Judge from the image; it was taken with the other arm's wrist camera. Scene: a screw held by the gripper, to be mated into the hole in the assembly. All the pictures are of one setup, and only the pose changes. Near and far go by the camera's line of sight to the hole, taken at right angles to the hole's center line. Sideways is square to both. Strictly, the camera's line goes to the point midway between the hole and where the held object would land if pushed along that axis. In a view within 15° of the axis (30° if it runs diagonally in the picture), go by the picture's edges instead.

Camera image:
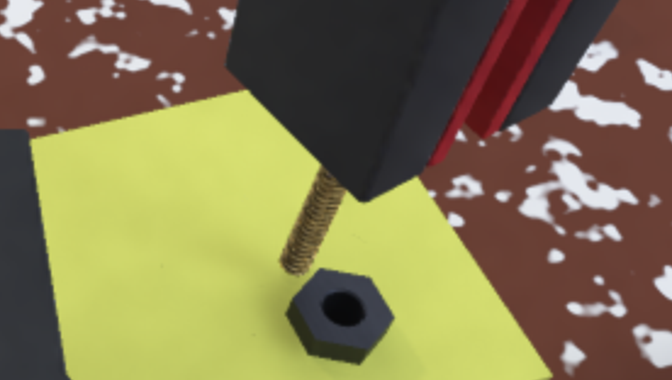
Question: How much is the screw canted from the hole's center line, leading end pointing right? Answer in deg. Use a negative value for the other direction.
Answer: -1
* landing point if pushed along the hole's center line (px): [293, 264]
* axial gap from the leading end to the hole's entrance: 0 mm

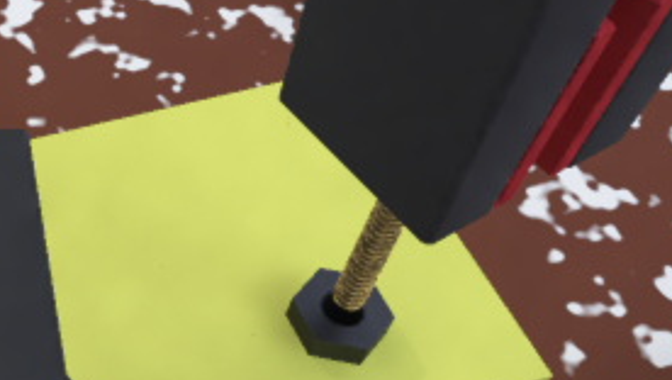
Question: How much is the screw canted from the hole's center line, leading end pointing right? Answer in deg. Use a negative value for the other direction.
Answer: 0
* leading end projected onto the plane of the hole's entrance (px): [343, 307]
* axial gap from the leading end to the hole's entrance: 2 mm

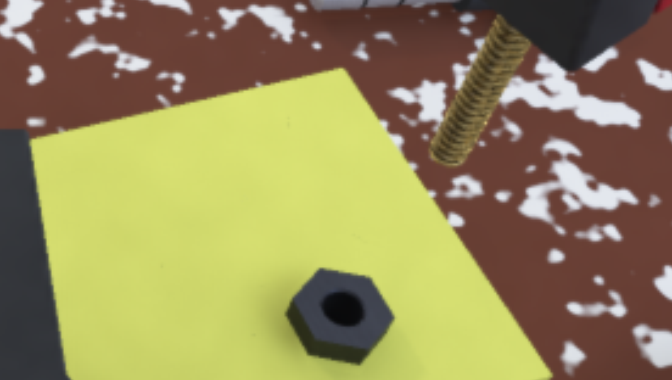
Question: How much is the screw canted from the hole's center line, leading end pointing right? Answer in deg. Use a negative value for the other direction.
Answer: -1
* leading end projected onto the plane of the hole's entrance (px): [373, 293]
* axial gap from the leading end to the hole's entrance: 26 mm

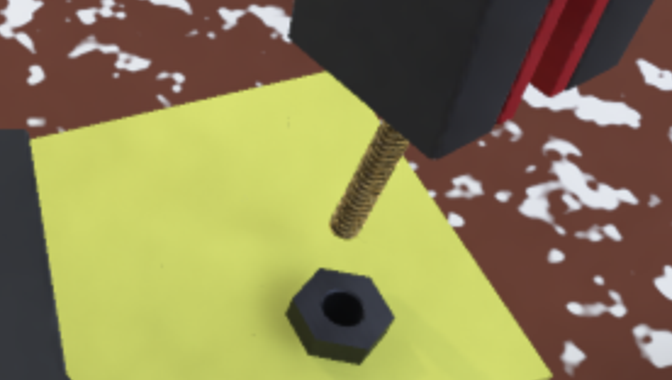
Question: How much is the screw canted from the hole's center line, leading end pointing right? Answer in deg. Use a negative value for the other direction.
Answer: -2
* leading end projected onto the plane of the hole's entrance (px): [339, 236]
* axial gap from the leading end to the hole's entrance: 2 mm

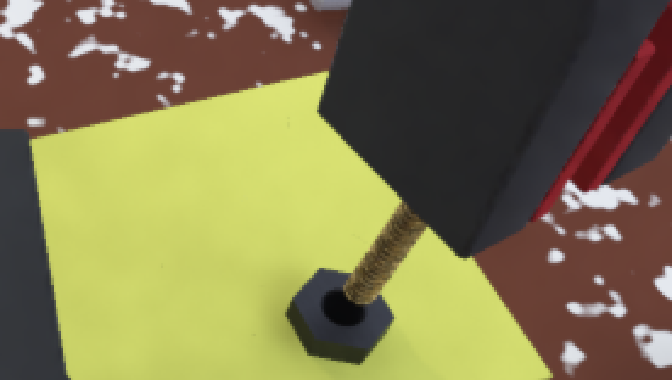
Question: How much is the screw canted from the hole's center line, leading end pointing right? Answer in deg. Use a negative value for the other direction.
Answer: -5
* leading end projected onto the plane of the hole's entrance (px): [358, 293]
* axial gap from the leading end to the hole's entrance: 0 mm
